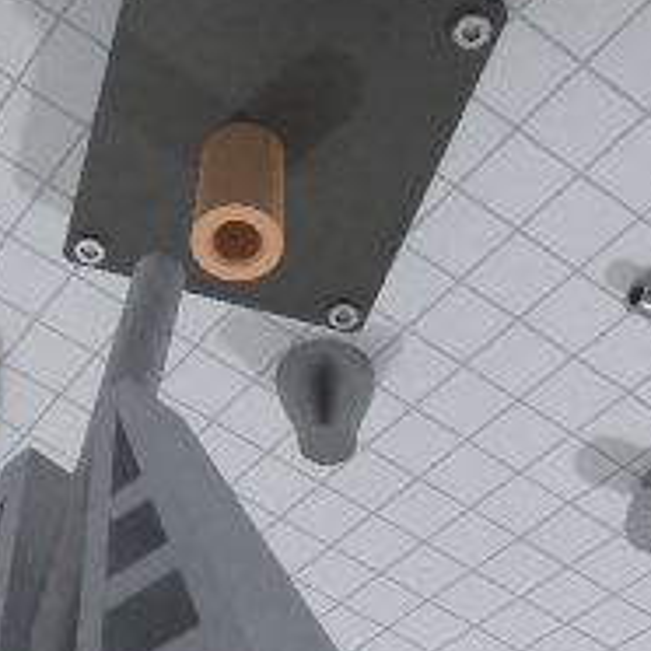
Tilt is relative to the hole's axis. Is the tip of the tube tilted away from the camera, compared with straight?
No
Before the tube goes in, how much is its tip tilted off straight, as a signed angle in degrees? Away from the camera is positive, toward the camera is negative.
-5°
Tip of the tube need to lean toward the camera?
No
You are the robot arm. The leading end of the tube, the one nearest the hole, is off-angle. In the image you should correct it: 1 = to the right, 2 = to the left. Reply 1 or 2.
2
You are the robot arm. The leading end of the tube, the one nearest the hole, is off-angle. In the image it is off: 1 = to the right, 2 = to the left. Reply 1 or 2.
1
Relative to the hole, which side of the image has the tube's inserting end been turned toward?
Right
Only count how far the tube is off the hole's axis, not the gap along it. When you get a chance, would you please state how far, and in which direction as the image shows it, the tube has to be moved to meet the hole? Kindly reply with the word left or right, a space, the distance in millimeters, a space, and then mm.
right 11.7 mm
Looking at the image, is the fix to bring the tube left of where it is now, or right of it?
The fix is to bring it right.
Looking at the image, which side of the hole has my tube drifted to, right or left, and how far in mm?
Left, 11.7 mm
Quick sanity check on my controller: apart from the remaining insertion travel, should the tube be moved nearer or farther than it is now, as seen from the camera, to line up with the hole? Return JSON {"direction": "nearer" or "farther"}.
{"direction": "farther"}
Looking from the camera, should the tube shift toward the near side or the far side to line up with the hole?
Far side
